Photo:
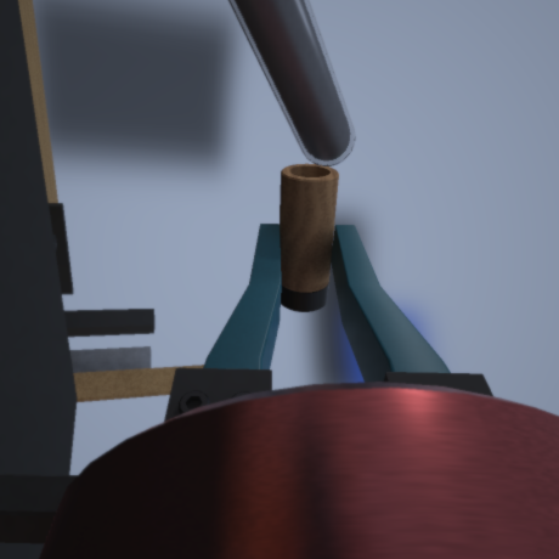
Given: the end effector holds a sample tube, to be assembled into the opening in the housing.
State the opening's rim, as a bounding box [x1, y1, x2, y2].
[289, 165, 330, 177]

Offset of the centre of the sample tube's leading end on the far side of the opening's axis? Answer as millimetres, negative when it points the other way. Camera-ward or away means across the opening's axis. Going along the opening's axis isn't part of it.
-44.4

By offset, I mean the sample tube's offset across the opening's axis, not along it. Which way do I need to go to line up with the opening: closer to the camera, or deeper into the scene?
Deeper into the scene.

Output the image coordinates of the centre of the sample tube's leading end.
[335, 158]

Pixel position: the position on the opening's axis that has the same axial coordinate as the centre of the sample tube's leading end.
[313, 111]

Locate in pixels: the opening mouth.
[309, 171]

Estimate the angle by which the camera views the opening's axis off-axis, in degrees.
74

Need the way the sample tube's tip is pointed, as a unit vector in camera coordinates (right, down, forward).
[0.42, 0.57, 0.71]

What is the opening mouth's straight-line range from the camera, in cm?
12.0 cm

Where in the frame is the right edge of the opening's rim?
[330, 172]

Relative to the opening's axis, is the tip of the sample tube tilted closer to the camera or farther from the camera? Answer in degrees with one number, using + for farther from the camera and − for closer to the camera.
27

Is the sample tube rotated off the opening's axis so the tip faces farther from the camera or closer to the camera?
Farther

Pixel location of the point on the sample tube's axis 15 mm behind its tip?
[302, 79]

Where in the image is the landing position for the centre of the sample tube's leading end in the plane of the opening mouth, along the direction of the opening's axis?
[327, 243]

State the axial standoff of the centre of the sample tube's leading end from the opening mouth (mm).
15.5

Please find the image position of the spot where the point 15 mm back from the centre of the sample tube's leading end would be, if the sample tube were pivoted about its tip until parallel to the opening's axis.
[344, 57]

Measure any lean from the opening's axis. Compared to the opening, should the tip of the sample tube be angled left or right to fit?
Left.

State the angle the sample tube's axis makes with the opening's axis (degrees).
34
